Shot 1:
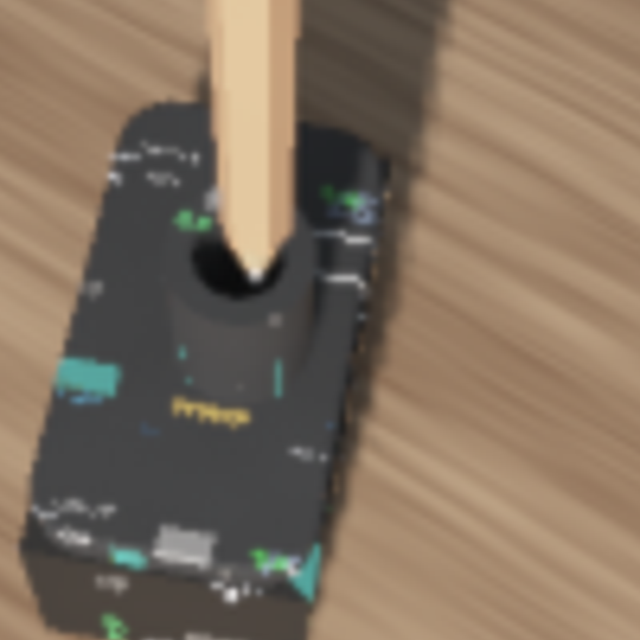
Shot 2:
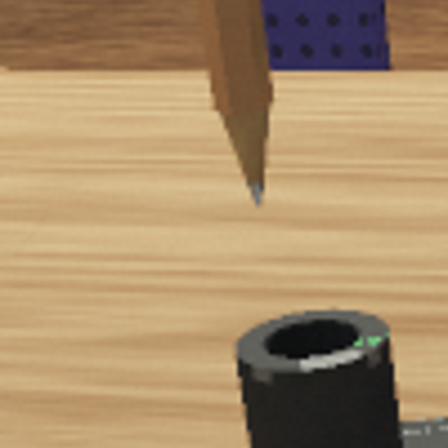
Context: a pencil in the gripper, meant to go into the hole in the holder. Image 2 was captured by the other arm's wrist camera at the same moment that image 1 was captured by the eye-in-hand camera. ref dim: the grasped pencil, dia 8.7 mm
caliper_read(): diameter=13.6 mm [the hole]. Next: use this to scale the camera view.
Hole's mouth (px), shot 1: (239, 254)
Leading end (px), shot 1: (256, 275)
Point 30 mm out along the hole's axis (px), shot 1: (236, 153)
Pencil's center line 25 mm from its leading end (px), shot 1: (255, 188)
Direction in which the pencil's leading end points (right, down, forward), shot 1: [-0.03, 0.39, 0.92]
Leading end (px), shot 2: (258, 206)
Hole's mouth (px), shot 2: (311, 338)
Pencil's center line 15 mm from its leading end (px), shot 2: (244, 106)
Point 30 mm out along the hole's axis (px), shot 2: (284, 139)
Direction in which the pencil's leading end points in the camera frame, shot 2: [0.10, 0.89, 0.45]
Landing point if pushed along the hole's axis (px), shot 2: (275, 316)
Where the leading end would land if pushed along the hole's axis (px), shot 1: (256, 327)
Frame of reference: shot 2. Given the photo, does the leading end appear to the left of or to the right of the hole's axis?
Left
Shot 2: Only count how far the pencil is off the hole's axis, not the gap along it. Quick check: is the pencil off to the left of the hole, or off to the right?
It's off to the left.
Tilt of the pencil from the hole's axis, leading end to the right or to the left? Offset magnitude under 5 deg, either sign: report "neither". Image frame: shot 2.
neither
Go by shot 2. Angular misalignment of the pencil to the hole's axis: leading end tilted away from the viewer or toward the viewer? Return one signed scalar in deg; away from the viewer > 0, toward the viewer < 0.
0
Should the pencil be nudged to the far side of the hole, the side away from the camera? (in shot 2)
No
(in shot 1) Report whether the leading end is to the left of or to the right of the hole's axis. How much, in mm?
Right, 2.3 mm
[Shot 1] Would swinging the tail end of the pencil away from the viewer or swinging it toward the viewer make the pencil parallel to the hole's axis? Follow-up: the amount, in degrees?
0 deg
